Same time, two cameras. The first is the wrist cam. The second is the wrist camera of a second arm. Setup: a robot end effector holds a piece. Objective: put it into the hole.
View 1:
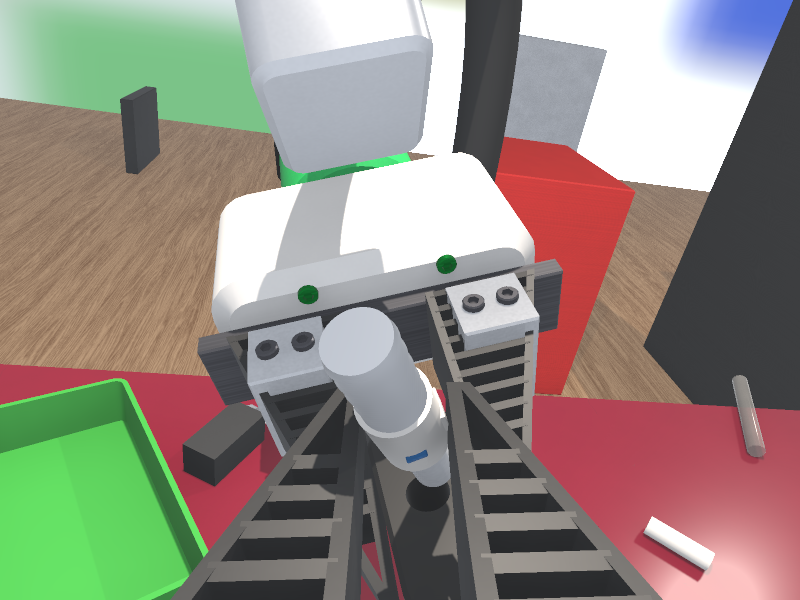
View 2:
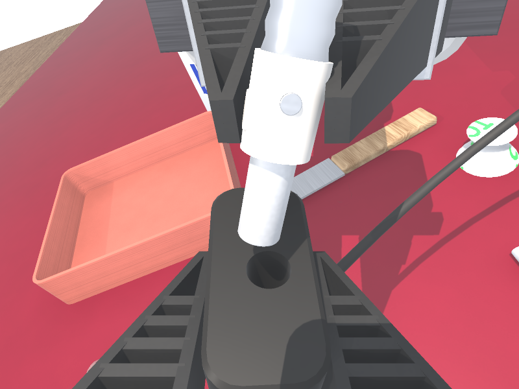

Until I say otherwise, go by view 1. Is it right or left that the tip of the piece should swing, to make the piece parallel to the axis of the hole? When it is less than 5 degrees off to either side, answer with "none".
left
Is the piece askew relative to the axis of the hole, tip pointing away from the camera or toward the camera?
away
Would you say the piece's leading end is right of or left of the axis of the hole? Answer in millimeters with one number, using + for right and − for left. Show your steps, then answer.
Tip at [434, 466], hole at [427, 492]
Gap along the axis ≈ 7.6 mm
Pushed straight in, it lands at [439, 495]
Its miss has a component of 10.6 px right
Scale that way ≈ 5.79 px/mm
Offset = 10.6 / 5.79 = 1.8 mm
Answer: 1.8
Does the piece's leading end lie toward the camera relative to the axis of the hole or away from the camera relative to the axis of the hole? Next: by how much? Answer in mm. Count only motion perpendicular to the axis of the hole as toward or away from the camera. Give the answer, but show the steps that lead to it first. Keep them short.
View 1: tip at [434, 466], hole at [427, 492]
View 2: tip at [258, 235], hole at [268, 269]
Let g be the gap along the axis, d the offset away from view 1's camera, and s the offset to the right in view 1
s ≈ 1.8 mm
In view 1 it looks 3.7 mm out along the axis: 0.61 g + 0.8 d - 0.01 s = 3.7
In view 2 it looks 5.3 mm out along the axis: 0.56 g - 0.83 d + 0.03 s = 5.3
Solving: g = 7.6 mm, d = -1.2 mm
Answer: 1.2 mm toward
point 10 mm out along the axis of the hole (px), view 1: [420, 453]
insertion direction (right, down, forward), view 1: [0.15, 0.81, 0.56]
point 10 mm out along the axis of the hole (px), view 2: [269, 231]
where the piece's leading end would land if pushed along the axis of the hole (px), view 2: [258, 262]
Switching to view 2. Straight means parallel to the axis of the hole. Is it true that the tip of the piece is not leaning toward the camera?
No
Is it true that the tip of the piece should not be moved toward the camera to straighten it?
Yes
